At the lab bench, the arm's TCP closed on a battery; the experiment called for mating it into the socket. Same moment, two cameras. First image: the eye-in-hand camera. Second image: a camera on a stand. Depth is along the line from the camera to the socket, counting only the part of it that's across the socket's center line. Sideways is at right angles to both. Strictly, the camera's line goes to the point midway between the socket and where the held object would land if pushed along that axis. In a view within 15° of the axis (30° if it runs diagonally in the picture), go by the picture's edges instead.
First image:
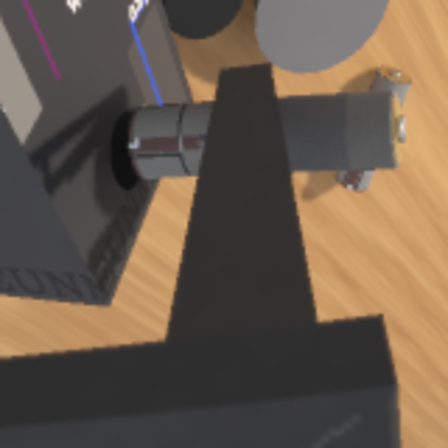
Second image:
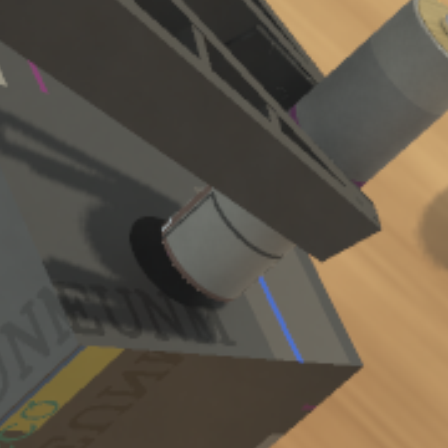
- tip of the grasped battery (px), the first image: x=142, y=142
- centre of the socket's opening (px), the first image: x=128, y=150
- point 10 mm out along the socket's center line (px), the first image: x=176, y=151
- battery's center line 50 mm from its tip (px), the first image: x=397, y=129
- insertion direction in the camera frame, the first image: [-0.97, -0.06, 0.24]
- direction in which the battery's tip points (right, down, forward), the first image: [-0.98, 0.03, 0.21]
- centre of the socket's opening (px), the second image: x=174, y=261
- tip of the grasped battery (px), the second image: x=199, y=262
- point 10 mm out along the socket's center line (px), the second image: x=220, y=218
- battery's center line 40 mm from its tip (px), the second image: x=400, y=80
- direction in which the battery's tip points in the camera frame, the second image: [-0.71, 0.62, 0.32]
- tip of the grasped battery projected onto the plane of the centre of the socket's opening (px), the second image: x=192, y=268
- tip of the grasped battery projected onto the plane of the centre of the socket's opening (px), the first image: x=135, y=142
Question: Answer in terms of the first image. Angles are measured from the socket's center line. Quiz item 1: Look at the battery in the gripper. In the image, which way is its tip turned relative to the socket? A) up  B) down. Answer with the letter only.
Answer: B
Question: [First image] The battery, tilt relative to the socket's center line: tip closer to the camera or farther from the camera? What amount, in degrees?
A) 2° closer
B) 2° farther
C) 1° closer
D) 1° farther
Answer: A
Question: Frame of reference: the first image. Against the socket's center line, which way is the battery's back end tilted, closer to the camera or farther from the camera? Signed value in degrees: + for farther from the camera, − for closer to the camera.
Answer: +2
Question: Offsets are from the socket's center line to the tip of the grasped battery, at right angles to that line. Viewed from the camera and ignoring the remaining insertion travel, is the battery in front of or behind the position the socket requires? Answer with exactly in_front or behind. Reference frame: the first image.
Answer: behind
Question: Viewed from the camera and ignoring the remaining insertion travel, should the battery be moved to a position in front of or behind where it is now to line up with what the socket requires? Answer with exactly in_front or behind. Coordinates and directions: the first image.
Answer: in_front
